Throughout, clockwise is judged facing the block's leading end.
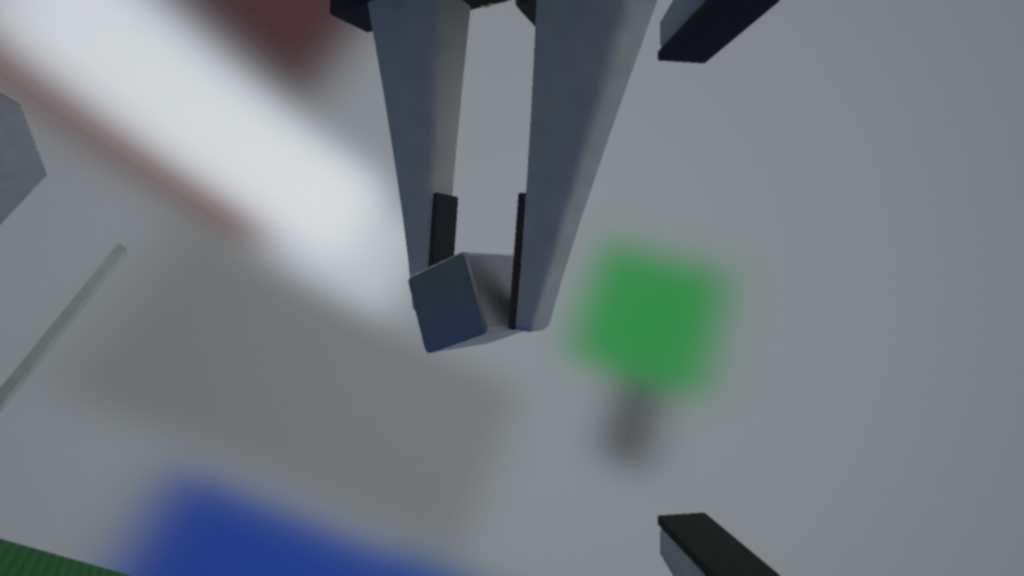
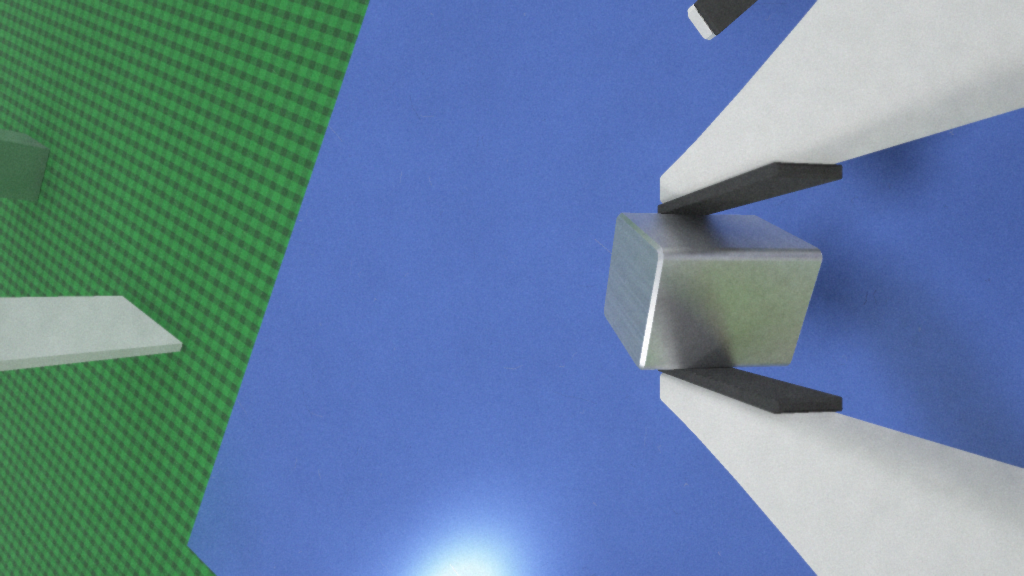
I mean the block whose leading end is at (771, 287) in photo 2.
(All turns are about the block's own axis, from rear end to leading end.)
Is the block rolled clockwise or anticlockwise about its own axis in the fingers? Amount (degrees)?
24° anticlockwise
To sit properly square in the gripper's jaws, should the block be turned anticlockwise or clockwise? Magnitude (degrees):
24° clockwise
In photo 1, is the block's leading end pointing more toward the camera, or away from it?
Toward
